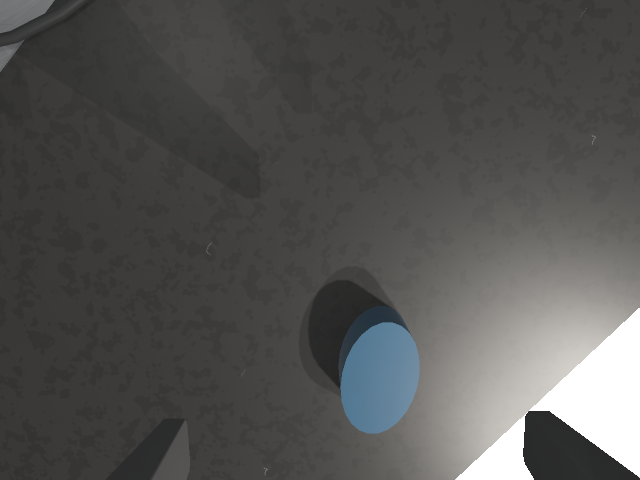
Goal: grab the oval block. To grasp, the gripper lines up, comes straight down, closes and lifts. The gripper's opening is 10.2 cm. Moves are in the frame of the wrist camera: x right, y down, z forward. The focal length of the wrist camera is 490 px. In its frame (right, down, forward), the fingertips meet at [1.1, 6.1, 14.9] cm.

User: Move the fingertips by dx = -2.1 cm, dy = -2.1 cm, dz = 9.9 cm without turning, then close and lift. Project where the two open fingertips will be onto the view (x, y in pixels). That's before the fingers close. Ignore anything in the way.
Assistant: [199, 320] and [400, 315]

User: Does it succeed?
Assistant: No.

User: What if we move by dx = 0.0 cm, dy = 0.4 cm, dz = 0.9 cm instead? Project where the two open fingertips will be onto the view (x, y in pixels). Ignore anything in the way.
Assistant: [196, 444] and [512, 437]

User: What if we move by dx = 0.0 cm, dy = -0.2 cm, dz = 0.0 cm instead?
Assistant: [188, 434] and [524, 427]

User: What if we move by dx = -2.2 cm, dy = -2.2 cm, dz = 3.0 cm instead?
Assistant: [150, 350] and [430, 343]

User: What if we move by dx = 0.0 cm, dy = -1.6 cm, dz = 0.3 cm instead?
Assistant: [191, 388] and [520, 381]

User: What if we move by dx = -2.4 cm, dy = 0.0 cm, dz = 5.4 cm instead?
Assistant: [165, 388] and [411, 383]
